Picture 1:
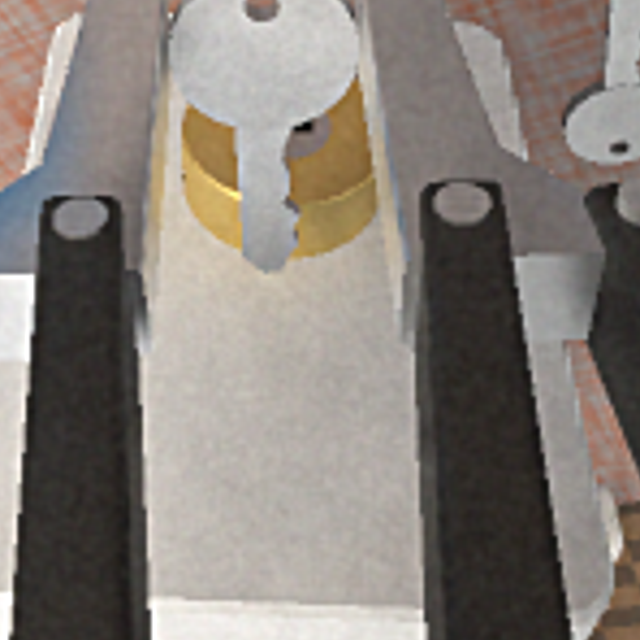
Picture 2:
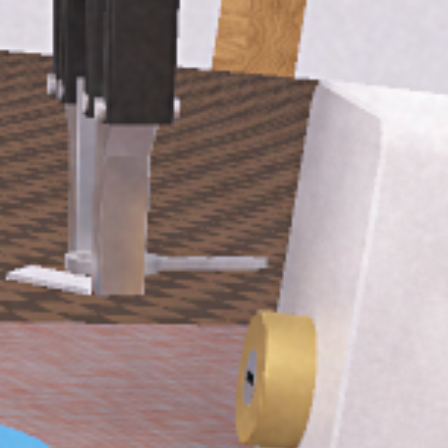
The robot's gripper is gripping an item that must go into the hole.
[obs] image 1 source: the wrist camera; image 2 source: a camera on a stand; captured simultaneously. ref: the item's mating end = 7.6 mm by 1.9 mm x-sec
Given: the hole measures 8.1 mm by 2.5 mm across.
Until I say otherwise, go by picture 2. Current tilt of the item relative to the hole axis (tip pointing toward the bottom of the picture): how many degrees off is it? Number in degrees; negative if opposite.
-7
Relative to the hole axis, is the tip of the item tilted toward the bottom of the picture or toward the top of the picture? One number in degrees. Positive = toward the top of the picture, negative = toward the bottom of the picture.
7
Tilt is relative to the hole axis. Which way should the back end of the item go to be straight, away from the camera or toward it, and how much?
Away from the camera, 3 degrees.
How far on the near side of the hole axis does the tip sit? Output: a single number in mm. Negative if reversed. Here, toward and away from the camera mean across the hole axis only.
6.7
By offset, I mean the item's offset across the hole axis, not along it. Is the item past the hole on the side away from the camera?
No
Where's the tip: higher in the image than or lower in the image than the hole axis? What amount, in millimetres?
higher, 26.7 mm
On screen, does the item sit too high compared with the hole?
Yes
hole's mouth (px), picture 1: (286, 125)
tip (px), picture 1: (272, 267)
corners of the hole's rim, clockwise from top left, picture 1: (259, 119), (312, 120), (313, 132), (259, 130)
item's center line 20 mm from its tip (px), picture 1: (267, 153)
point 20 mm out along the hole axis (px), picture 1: (293, 24)
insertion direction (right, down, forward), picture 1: [-0.01, 0.71, 0.71]
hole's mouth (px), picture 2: (250, 377)
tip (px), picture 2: (265, 262)
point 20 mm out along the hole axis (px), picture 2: (166, 368)
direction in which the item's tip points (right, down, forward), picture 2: [0.98, -0.03, 0.17]
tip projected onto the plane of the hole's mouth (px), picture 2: (270, 263)
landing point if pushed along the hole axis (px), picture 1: (272, 273)
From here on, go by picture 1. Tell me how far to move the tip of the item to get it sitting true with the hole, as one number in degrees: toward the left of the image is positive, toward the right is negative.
4°
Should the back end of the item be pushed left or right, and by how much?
Right, 4°
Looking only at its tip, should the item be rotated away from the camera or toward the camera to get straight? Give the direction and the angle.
Away from the camera, 6°
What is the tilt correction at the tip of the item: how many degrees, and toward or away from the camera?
6° away from the camera
